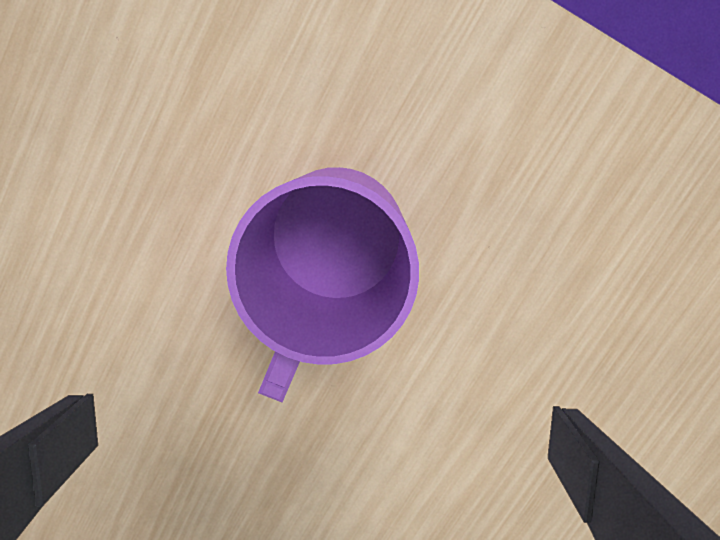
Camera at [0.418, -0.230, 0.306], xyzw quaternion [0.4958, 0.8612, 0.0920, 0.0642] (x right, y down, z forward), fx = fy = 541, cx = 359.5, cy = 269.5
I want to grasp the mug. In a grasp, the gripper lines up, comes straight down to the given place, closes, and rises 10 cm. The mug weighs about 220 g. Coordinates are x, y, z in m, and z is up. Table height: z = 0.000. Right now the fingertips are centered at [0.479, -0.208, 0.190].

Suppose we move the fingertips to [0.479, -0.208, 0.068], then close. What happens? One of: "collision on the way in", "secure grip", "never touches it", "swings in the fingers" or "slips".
secure grip

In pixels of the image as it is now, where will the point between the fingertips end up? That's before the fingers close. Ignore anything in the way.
[344, 289]

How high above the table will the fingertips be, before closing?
0.068 m
